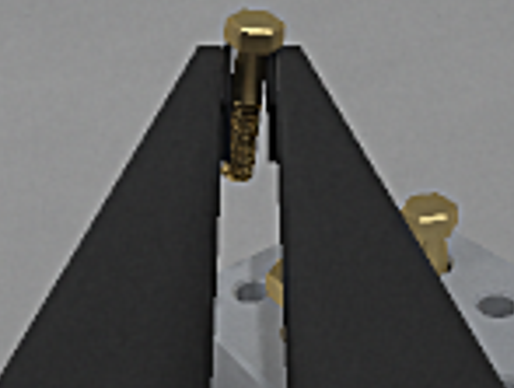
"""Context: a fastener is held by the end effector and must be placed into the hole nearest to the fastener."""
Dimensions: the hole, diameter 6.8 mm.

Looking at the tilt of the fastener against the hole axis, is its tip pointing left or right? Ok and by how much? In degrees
12.7° left

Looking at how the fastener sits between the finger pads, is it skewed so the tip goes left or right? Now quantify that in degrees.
6.1° left

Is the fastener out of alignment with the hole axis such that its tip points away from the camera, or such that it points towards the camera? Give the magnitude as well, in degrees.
4.3° away

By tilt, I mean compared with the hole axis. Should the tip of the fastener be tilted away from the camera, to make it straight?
No
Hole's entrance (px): (252, 289)
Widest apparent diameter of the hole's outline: 36 px
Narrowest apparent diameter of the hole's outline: 21 px
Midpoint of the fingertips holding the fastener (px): (249, 71)
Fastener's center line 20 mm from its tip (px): (249, 78)
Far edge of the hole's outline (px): (251, 279)
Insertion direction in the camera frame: [0.12, 0.95, 0.28]
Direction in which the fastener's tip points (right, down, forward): [-0.11, 0.94, 0.33]
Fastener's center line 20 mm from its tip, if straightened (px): (224, 76)
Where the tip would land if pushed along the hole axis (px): (252, 281)
